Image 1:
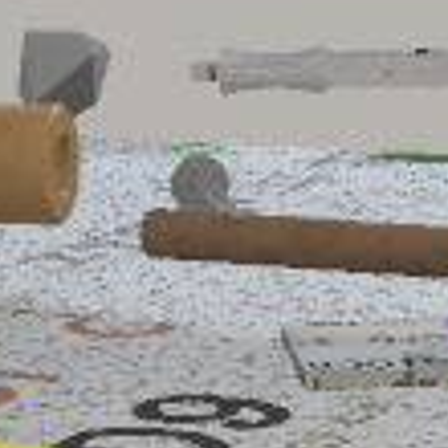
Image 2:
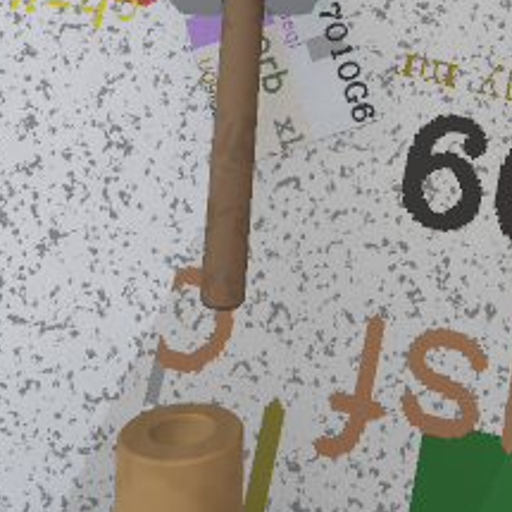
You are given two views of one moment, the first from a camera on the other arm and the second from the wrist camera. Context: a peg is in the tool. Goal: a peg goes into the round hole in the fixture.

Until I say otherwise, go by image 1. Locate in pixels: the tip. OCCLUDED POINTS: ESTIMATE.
[146, 232]

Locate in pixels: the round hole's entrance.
[63, 164]

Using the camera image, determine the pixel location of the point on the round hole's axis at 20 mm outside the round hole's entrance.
[224, 167]

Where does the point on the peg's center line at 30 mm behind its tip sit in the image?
[396, 249]

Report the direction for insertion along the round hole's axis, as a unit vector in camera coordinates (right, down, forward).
[-0.96, 0.00, 0.27]

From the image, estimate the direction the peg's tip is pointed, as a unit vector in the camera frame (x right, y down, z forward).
[-0.95, -0.03, 0.31]

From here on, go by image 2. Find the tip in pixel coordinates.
[221, 306]

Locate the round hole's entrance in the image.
[181, 429]

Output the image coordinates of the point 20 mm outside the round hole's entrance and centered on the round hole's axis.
[187, 246]

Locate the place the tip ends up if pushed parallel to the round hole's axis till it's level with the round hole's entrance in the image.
[219, 400]

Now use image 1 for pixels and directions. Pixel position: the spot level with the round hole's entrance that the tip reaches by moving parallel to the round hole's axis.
[56, 230]

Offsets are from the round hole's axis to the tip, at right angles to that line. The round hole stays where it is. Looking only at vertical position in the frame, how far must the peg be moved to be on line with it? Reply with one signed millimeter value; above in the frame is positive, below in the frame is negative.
+7.9 mm

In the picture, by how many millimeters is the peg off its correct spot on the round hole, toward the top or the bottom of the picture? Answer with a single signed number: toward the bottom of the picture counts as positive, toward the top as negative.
+7.9 mm

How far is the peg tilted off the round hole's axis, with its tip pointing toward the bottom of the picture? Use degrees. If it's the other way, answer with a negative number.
-2

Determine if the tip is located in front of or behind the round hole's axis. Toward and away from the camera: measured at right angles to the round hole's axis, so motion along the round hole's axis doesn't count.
in front

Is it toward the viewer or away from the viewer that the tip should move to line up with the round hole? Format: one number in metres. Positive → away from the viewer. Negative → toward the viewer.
0.0022

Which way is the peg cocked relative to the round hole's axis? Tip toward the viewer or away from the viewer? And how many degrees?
away, 3°

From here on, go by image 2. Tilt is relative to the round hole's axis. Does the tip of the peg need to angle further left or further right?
Further right

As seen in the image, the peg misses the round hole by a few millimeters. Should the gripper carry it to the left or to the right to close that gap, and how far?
To the left, 4.5 mm

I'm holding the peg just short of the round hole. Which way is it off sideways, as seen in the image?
Right.
